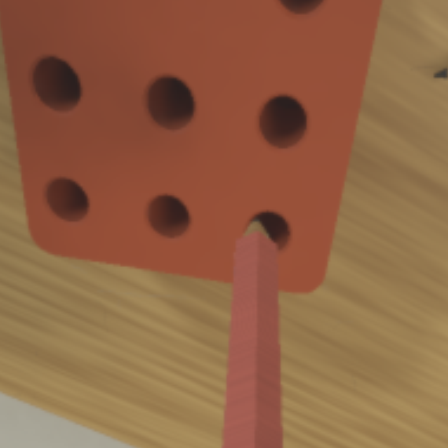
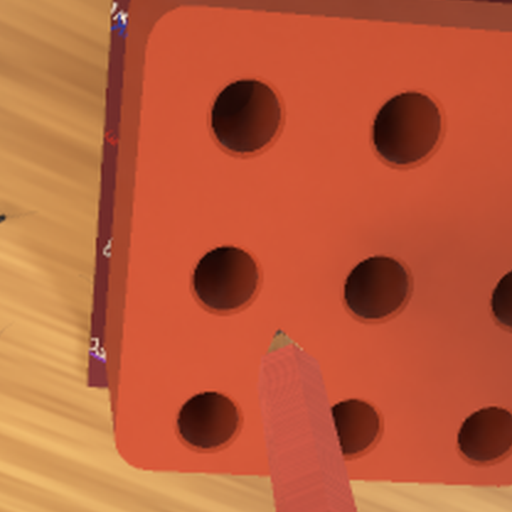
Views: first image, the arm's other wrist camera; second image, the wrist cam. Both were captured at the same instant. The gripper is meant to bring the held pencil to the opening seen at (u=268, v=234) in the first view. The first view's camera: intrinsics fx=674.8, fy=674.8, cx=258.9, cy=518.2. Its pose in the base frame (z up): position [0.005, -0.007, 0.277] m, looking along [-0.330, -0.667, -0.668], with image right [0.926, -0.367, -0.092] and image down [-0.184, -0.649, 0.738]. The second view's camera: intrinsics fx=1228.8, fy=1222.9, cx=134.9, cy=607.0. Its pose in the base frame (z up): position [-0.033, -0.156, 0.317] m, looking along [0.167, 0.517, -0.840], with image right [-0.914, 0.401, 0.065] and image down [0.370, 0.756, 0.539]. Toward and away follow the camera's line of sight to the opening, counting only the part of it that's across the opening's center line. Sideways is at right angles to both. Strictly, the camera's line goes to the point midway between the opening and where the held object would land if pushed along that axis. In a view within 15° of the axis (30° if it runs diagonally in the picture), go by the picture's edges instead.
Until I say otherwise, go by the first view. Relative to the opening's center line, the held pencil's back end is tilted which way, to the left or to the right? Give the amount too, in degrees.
Right, 4.7 degrees

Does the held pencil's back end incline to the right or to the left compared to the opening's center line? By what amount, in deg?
Right, 4.7 degrees

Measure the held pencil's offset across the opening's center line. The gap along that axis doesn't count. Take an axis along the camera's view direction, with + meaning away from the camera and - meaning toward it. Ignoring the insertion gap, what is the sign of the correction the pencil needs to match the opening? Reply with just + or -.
+

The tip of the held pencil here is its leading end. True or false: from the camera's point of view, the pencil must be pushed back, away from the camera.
True

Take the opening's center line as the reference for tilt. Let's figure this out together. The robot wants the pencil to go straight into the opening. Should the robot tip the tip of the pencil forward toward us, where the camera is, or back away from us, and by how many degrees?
Forward toward us, 2.2 degrees.
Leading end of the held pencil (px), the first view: (256, 220)
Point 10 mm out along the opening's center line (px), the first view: (265, 248)
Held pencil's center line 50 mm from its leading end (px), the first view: (254, 327)
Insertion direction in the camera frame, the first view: [0.09, -0.74, 0.67]
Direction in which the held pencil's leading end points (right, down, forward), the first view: [0.00, -0.73, 0.69]
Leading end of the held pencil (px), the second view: (279, 332)
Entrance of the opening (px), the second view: (246, 117)
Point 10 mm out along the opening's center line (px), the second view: (253, 127)
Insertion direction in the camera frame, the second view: [-0.06, -0.54, 0.84]
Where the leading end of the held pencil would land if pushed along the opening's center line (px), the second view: (240, 250)
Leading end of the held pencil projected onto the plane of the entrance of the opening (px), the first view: (272, 146)

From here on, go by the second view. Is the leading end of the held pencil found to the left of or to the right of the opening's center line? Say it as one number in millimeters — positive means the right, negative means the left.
-13.9

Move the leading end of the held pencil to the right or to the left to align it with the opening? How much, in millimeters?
Right, 13.9 mm
